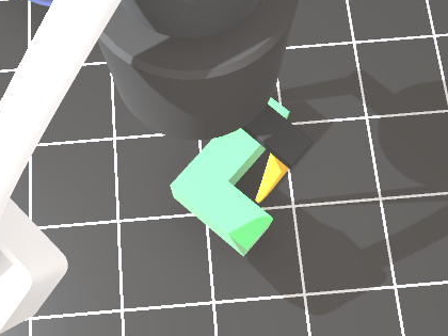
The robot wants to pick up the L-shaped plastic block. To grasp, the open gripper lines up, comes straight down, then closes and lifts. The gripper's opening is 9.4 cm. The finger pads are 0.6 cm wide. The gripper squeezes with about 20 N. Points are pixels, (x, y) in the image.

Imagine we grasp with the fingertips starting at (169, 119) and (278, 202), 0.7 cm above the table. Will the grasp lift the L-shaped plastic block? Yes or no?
Yes
